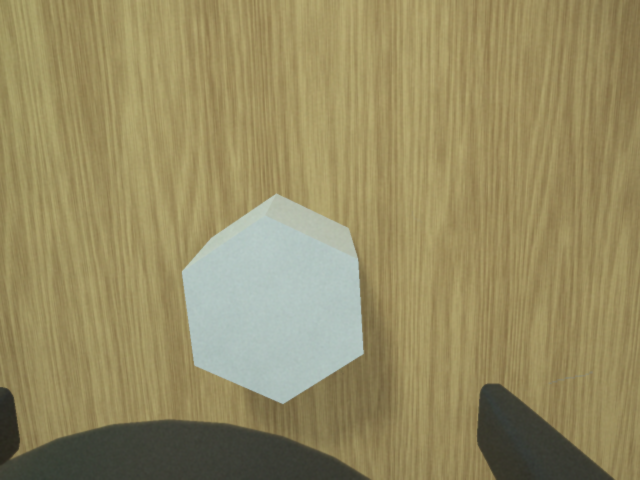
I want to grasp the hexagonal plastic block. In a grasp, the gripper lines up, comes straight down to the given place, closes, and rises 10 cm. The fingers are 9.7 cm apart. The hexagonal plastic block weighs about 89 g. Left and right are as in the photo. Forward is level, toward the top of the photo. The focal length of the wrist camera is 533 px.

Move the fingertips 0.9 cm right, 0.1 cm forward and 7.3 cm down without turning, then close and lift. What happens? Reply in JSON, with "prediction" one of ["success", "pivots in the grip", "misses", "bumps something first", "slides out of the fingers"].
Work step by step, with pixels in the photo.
Open fingertips: (159, 299) and (442, 297)
Their height above the table: 1.8 cm
Way in: clear.
The fingers overlap it by 2.7 cm from their tips.
Width at the pads: 5.1 cm
Once gripped, the pads press on it head-on.
Weight: about 89 g
Center of mass: (279, 289), 0.4 cm horizontally from the middle of where it's gripped
The pads can hold that.
Answer: {"prediction": "success"}
